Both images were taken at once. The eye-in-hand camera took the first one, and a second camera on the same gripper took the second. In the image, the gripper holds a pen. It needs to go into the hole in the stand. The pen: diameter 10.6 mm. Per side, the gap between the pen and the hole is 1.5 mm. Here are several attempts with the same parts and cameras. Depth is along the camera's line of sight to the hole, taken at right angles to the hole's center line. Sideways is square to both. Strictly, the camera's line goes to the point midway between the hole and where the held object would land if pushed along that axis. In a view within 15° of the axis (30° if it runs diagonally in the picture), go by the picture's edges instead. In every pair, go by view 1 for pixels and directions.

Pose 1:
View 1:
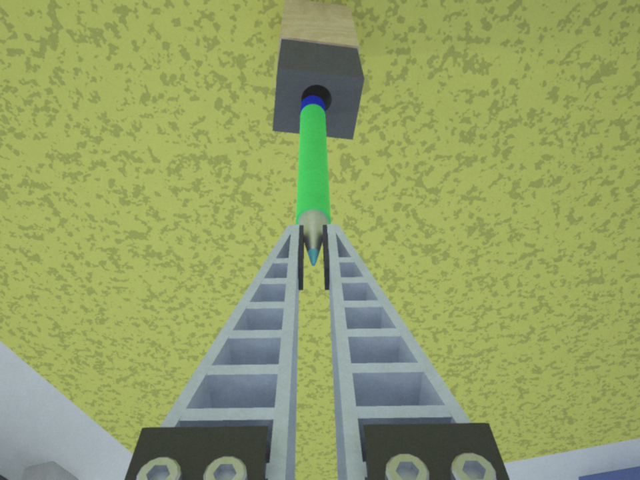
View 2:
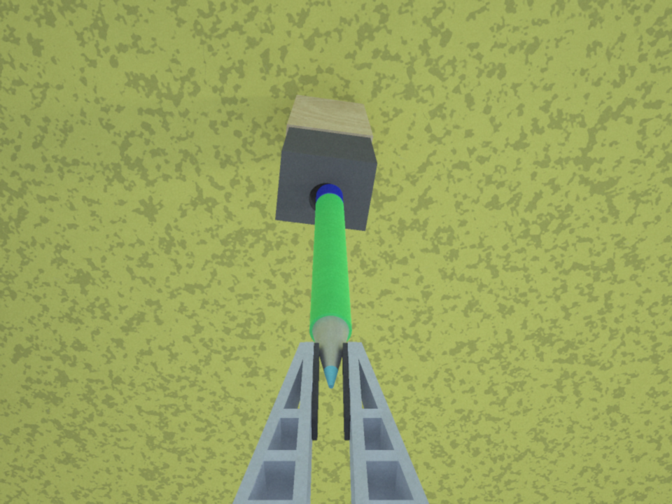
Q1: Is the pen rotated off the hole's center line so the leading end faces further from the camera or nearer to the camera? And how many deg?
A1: 1.6° further
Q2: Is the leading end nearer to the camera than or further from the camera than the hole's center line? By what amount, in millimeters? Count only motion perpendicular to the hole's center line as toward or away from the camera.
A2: 2.1 mm further
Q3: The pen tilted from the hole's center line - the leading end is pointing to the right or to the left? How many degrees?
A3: 0.3° right
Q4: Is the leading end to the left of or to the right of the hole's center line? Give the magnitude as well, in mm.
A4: 1.7 mm left
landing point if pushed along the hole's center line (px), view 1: (312, 104)
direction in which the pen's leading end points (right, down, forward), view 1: [0.00, -0.60, 0.80]
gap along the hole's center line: 2.1 mm

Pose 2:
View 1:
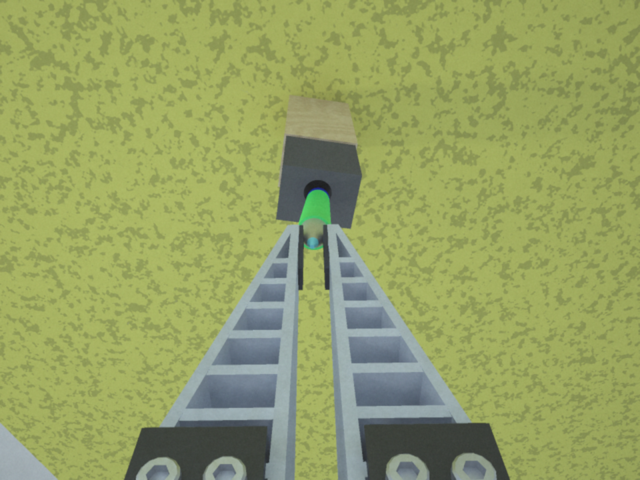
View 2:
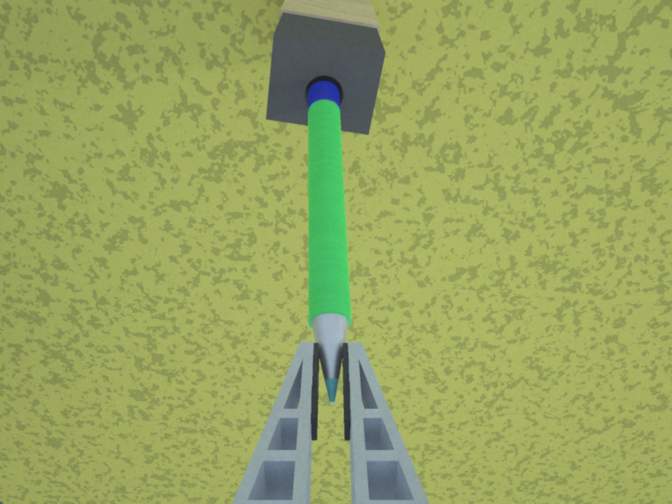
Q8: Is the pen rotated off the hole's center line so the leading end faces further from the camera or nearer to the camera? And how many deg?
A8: 19.6° further
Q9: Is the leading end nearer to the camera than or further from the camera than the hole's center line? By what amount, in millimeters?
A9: 1.8 mm further
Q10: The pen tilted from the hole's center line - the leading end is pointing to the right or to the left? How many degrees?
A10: 1.0° right
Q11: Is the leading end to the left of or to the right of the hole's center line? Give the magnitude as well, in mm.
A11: 0.1 mm right
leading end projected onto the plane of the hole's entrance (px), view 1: (318, 196)
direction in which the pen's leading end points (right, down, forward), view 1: [0.02, -0.20, 0.98]
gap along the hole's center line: 2.7 mm

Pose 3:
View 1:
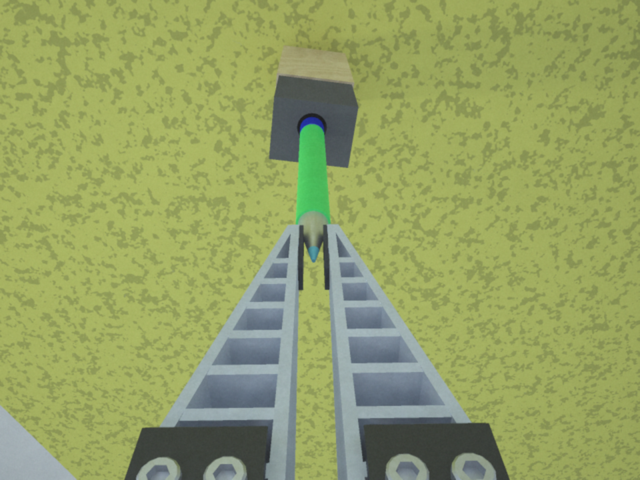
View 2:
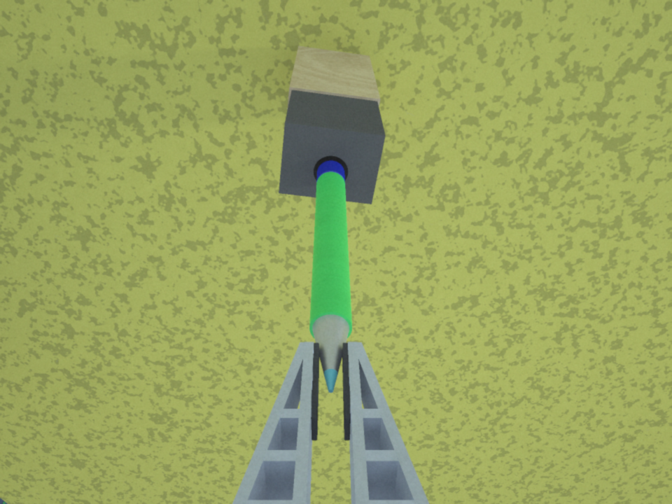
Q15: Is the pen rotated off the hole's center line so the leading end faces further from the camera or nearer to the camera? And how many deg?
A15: 0.0°
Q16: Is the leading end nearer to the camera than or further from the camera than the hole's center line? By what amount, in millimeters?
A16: 0.0 mm
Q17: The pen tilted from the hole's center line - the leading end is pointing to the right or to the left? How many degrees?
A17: 0.0°
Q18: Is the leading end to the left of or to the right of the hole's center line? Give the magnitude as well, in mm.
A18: 0.0 mm
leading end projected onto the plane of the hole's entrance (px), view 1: (311, 127)
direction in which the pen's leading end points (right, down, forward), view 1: [-0.01, -0.52, 0.86]
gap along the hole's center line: 0.2 mm

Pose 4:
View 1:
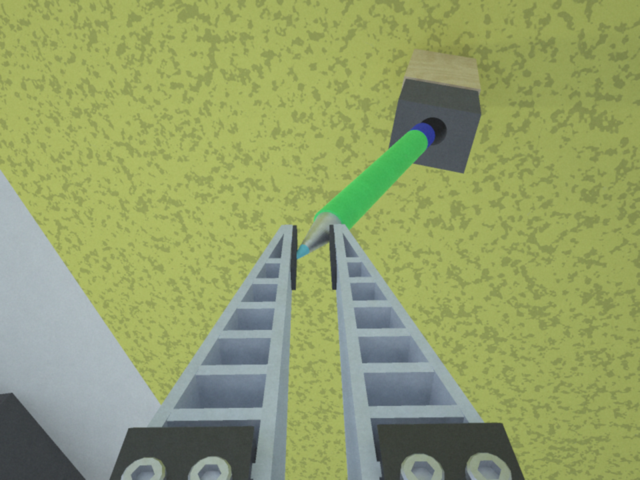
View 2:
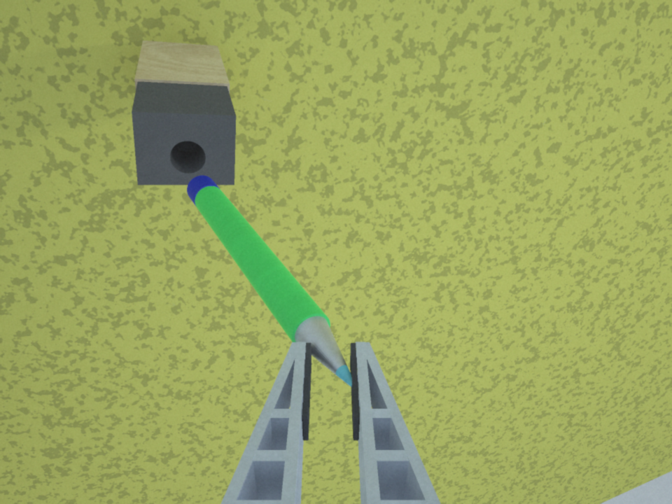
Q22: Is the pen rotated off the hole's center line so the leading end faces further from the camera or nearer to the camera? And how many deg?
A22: 0.7° nearer
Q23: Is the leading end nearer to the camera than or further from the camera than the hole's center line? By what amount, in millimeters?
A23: 4.6 mm nearer
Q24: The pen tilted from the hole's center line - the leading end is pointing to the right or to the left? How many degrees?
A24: 14.8° right
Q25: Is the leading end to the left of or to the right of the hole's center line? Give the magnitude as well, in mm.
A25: 3.5 mm left
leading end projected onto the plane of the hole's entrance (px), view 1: (425, 121)
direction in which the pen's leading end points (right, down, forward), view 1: [0.47, -0.46, 0.75]
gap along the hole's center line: 18.4 mm

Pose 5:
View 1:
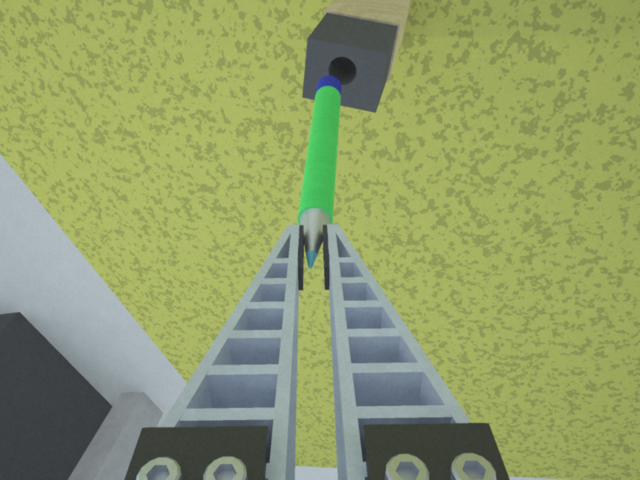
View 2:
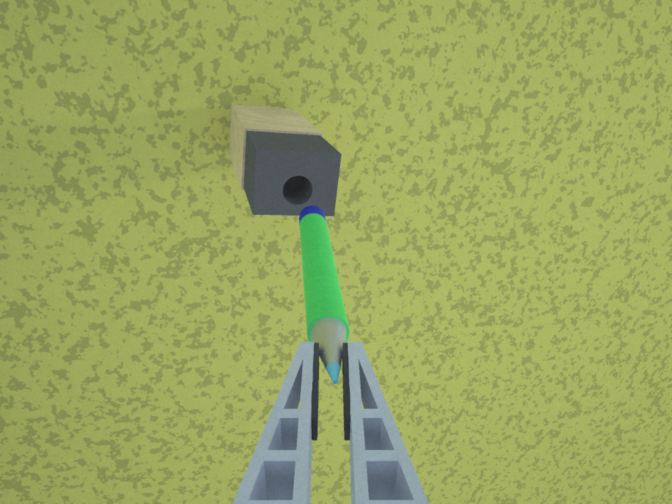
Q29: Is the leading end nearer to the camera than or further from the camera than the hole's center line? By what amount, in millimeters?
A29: 2.7 mm nearer
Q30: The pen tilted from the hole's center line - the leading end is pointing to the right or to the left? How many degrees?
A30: 9.7° left
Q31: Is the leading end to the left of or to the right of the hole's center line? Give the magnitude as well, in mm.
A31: 2.0 mm left
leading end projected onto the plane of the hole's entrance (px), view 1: (341, 63)
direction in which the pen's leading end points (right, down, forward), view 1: [0.07, -0.67, 0.74]
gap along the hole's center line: 26.1 mm

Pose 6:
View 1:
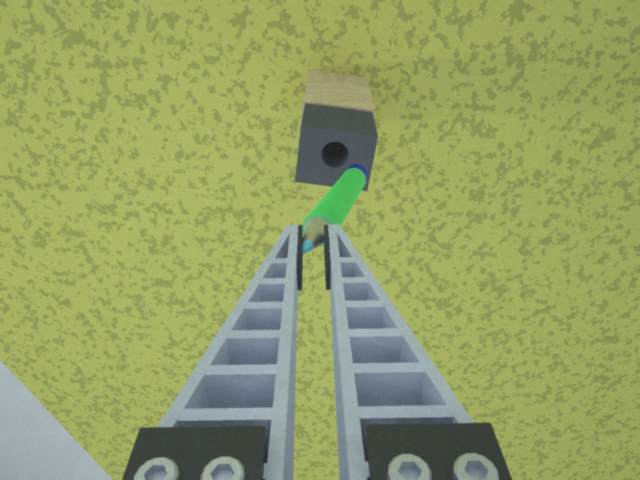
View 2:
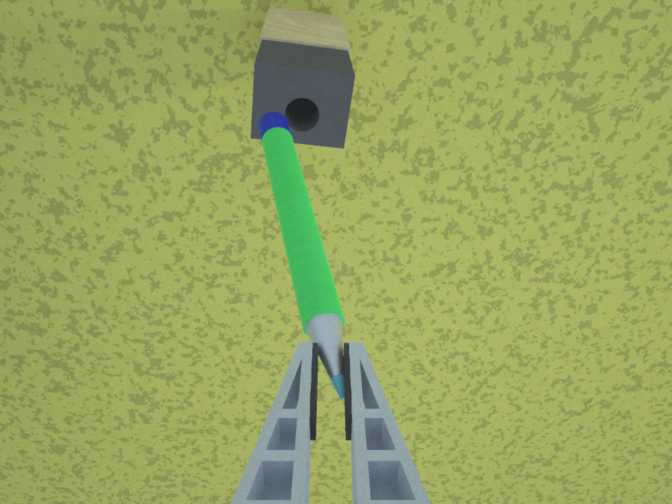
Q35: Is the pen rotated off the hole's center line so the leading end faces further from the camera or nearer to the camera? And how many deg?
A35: 13.6° further
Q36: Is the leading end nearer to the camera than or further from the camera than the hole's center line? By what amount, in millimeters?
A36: 3.9 mm further
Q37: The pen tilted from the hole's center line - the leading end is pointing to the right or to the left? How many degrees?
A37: 9.1° right
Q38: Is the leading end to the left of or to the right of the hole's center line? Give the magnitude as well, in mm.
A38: 10.1 mm right
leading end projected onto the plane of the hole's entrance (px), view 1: (355, 160)
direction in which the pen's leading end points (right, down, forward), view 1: [0.21, -0.31, 0.93]
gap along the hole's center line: 17.7 mm
